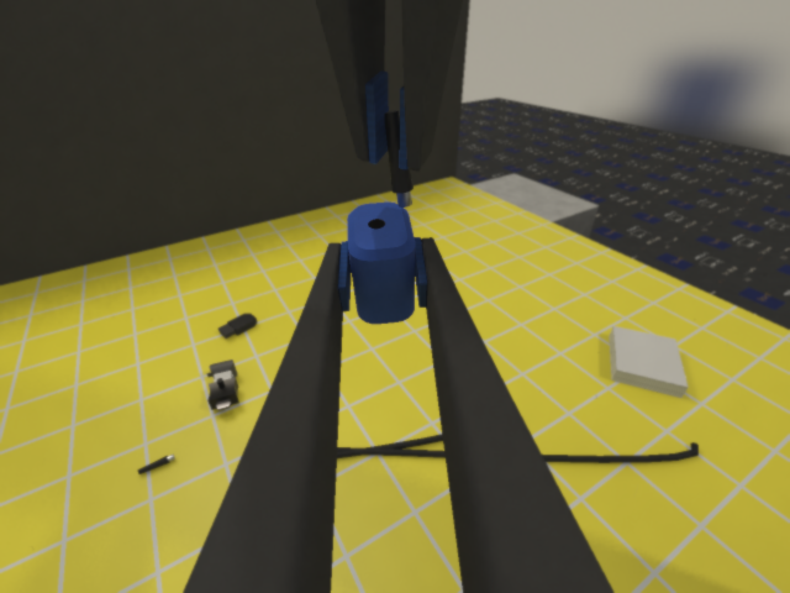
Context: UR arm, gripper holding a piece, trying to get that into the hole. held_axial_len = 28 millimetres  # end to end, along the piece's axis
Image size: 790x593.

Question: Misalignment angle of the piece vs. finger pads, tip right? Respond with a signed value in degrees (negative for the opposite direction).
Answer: 14
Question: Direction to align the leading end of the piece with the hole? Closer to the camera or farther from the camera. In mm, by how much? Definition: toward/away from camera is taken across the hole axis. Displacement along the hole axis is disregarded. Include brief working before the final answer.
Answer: Tip at [405, 204], hole at [376, 223]
Gap along the axis ≈ 2.3 mm
Pushed straight in, it lands at [405, 211]
Its miss has a component of 11.6 px farther from the camera
Scale that way ≈ 1.73 px/mm
Offset = 11.6 / 1.73 = 6.7 mm
So: closer, 6.7 mm
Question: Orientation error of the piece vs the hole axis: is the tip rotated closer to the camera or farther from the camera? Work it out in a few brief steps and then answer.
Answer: If it were straight, the piece would be seen about 58° from end-on
It's seen about 71° from end-on
Its tail end leans 71 - 58 = 13° farther from the camera, so its tip points closer to the camera
So: closer
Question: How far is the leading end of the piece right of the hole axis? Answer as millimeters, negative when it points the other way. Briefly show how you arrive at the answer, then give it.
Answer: Tip at [405, 204], hole at [376, 223]
Gap along the axis ≈ 2.3 mm
Pushed straight in, it lands at [405, 211]
Its miss has a component of 29.2 px right
Scale that way ≈ 3.06 px/mm
Offset = 29.2 / 3.06 = 9.5 mm
So: 9.5
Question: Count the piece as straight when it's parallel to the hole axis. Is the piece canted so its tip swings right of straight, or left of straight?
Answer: Right
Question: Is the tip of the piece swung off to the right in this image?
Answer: Yes.
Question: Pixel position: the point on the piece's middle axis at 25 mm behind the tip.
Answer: [393, 124]
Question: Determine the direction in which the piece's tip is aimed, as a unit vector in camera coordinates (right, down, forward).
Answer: [0.17, 0.84, 0.51]
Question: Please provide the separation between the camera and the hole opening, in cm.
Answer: 12.8 cm
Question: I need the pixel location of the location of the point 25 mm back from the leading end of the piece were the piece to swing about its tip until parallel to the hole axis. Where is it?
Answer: [404, 128]
